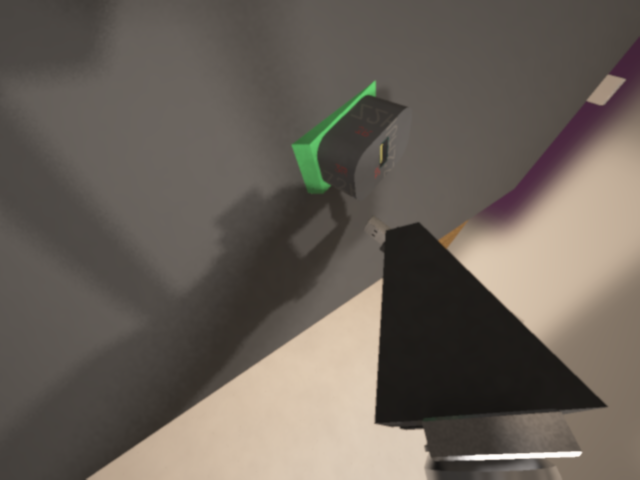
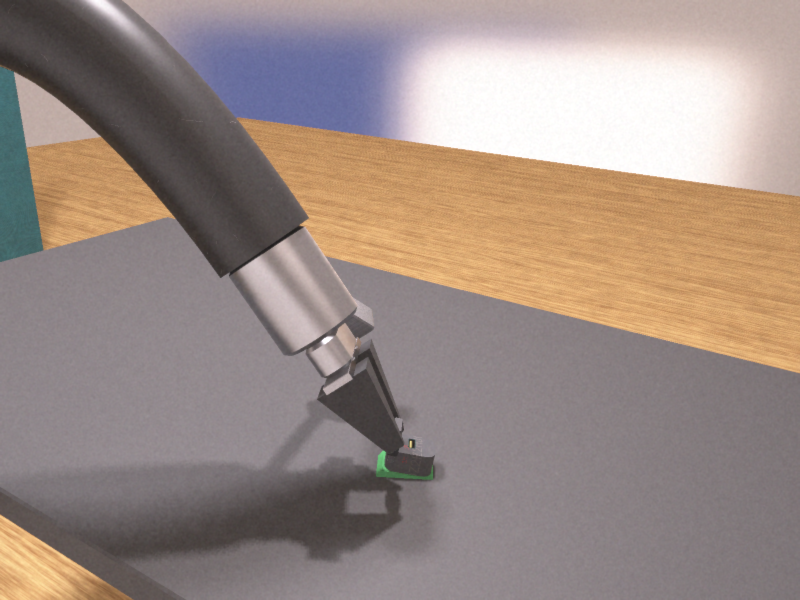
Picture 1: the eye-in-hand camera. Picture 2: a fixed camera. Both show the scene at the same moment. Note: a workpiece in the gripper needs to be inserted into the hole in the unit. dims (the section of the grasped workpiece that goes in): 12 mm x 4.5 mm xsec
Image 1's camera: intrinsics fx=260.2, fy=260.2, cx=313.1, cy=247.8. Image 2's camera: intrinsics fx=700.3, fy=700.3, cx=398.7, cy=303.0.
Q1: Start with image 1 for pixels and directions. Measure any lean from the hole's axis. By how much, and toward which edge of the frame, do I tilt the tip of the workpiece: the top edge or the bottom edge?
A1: 9° toward the bottom edge
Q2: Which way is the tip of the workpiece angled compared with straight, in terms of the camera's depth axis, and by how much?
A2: Toward the camera, 13°
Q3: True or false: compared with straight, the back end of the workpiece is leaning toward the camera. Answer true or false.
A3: false
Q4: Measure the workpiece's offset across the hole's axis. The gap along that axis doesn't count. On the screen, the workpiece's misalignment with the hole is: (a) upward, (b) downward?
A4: (b) downward
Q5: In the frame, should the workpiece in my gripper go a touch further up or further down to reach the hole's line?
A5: up
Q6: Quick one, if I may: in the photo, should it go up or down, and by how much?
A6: Up, 30.0 mm
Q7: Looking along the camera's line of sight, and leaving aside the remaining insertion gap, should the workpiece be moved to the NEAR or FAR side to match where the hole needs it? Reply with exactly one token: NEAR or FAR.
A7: NEAR
